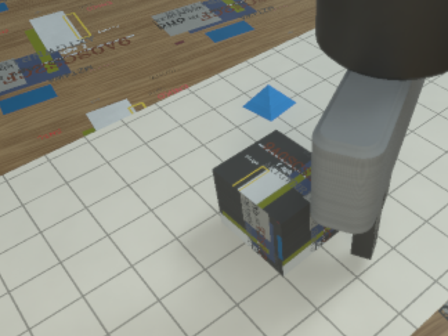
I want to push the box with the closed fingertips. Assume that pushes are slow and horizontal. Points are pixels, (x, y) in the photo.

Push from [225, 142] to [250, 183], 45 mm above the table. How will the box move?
It slides, and turns counterclockwise by about 25° (seen from above).
